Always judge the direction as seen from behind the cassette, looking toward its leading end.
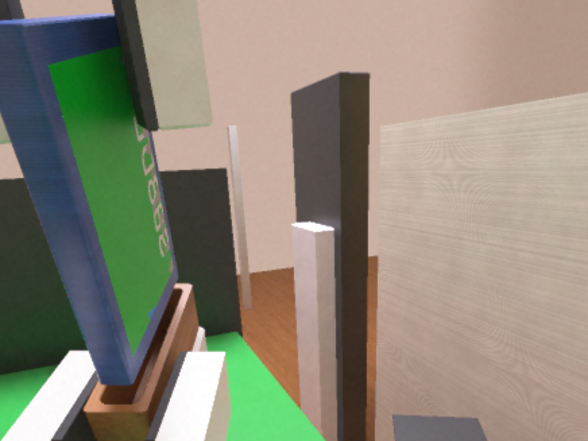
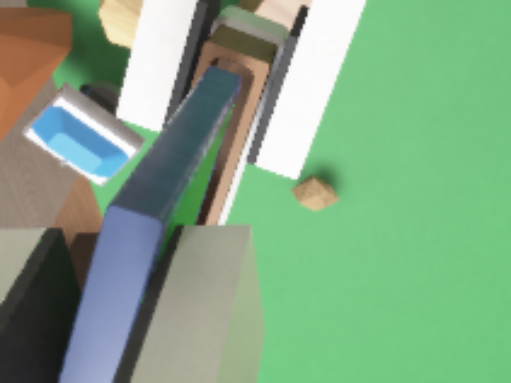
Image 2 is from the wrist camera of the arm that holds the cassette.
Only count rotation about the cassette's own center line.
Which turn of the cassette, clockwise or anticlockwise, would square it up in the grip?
Anticlockwise
